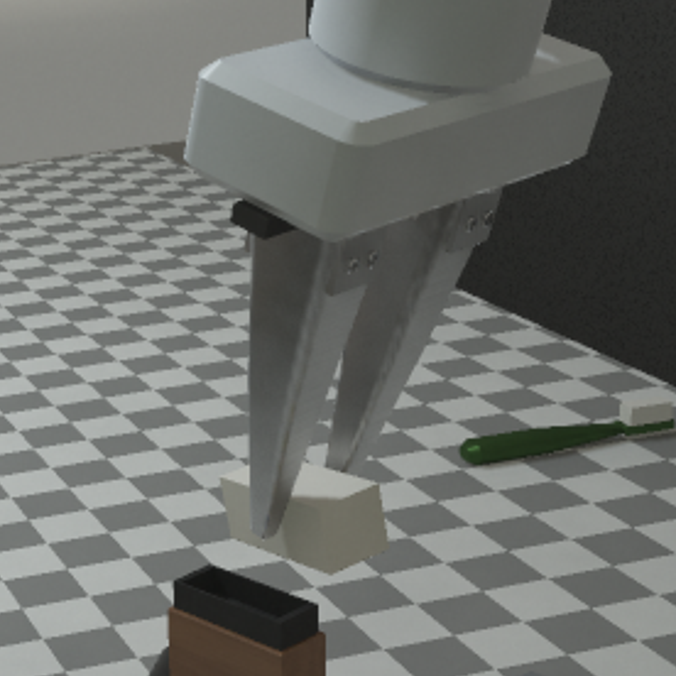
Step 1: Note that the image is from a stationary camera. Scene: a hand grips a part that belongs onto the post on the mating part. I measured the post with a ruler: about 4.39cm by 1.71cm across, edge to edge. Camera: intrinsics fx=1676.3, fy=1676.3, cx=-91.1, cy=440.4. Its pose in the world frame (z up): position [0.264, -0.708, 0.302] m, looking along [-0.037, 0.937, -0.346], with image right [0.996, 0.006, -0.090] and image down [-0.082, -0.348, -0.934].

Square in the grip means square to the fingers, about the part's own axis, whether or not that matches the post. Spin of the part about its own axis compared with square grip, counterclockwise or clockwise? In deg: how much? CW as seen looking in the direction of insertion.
clockwise, 12.4 degrees
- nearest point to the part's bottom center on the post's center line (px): x=242, y=548

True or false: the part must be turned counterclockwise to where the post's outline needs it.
True

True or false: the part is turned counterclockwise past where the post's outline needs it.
False
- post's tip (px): x=243, y=592

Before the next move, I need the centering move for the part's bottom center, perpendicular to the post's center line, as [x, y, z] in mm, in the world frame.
[-19.6, 0.7, 0.0]
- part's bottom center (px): x=307, y=544
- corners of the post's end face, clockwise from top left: x=172, y=581, x=210, y=563, x=318, y=604, x=280, y=623

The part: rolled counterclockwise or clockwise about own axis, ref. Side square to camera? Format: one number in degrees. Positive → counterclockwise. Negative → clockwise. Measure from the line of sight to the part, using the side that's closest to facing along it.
+34.5

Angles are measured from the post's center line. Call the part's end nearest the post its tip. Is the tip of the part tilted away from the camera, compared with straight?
No

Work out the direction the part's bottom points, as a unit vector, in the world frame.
[0.14, -0.06, -0.99]

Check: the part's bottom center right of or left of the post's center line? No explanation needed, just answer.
right
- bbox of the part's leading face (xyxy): [231, 515, 389, 575]
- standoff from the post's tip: 15.0 mm
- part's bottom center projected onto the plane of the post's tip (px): x=308, y=588
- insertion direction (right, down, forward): [0.09, 0.93, 0.35]
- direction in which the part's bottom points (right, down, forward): [0.23, 0.93, 0.28]

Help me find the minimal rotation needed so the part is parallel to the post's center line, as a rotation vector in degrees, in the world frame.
[3, 8, 0]
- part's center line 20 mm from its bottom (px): x=296, y=483
